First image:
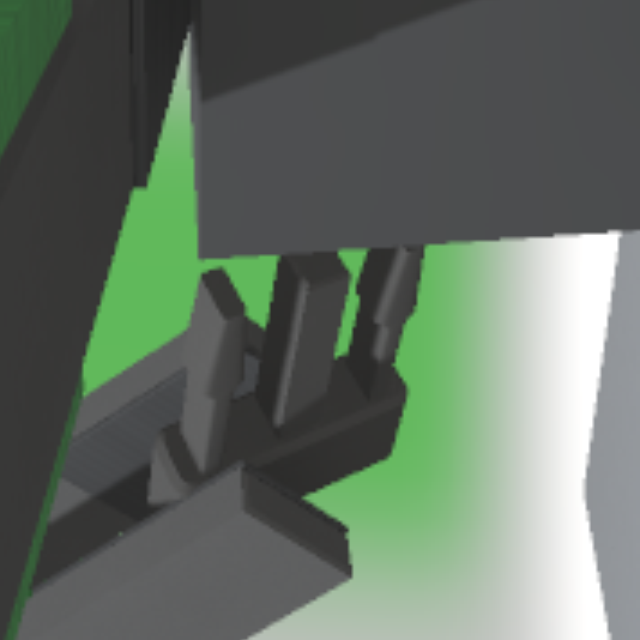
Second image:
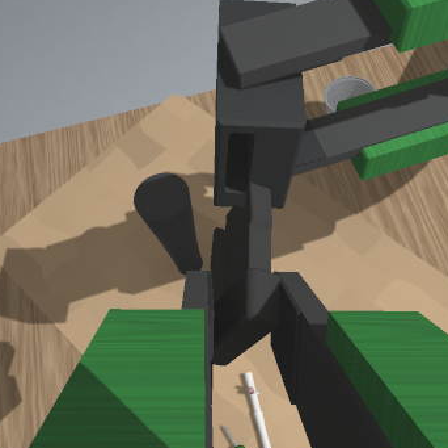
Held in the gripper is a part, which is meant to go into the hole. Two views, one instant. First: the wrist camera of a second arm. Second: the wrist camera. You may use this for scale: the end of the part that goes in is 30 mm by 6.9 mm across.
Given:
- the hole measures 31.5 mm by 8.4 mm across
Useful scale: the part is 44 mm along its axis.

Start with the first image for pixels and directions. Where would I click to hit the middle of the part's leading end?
[316, 258]
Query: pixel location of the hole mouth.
[376, 115]
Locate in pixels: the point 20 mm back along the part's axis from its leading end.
[295, 364]
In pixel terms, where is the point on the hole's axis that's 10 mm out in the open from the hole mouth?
[369, 180]
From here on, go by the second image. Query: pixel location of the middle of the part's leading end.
[240, 212]
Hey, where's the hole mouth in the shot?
[238, 165]
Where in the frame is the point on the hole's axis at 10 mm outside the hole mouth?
[238, 189]
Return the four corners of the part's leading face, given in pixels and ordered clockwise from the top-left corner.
[250, 182], [271, 189], [231, 237], [212, 231]
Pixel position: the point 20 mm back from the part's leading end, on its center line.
[238, 266]
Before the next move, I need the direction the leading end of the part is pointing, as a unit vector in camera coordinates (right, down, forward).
[0.03, -0.86, 0.51]
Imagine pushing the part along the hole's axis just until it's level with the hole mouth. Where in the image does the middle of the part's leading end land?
[239, 155]
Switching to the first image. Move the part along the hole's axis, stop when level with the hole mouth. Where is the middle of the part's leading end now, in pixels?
[327, 117]
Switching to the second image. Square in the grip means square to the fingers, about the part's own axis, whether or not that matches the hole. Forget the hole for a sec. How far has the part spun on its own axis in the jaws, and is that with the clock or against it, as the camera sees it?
21.8 degrees with the clock
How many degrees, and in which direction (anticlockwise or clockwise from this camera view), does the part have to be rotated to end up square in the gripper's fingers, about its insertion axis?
21.8°, anticlockwise
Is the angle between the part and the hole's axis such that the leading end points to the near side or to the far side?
far side
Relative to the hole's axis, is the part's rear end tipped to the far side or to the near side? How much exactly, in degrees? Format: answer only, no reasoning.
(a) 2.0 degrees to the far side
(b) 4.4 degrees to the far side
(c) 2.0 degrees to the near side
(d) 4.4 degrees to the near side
d
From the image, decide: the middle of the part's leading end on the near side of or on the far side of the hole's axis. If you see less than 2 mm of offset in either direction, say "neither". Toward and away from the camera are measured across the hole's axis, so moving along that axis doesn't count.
near side
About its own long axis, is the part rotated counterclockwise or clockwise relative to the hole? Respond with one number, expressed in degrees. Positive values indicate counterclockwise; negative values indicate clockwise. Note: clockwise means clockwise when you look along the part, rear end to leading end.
-21.8
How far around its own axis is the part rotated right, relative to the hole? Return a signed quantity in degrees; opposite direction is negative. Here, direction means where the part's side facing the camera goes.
21.8
